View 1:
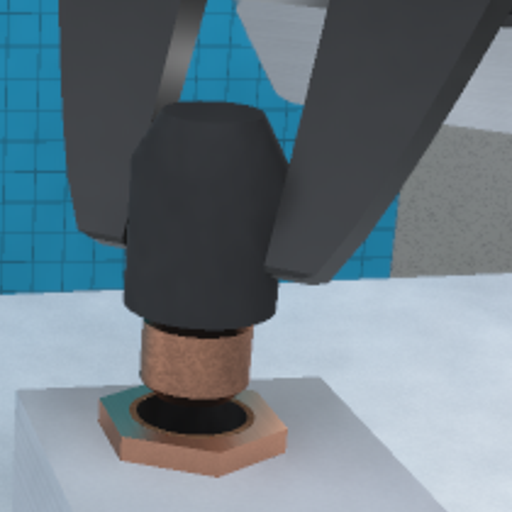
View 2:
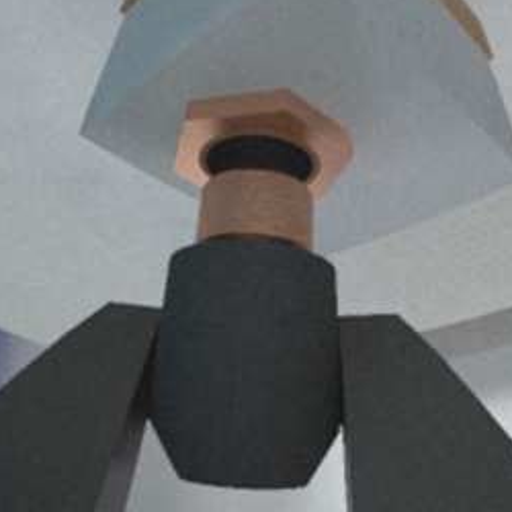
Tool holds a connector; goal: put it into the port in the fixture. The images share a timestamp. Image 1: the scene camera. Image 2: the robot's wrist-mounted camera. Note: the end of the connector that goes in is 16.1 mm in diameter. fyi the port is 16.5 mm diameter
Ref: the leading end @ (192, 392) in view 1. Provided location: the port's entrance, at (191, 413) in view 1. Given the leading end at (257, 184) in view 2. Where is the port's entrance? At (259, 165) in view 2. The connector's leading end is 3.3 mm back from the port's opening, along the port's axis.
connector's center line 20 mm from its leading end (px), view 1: (202, 264)
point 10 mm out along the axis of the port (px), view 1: (196, 350)
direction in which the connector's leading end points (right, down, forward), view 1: [-0.02, 0.94, 0.35]
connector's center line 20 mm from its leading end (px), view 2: (249, 315)
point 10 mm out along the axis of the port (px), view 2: (255, 224)
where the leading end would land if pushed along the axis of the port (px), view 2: (259, 166)
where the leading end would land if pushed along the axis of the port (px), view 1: (191, 413)

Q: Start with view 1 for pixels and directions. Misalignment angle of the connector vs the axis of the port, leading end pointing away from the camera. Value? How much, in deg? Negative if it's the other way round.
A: 0

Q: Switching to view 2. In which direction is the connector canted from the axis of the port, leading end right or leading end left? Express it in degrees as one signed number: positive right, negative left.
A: 0
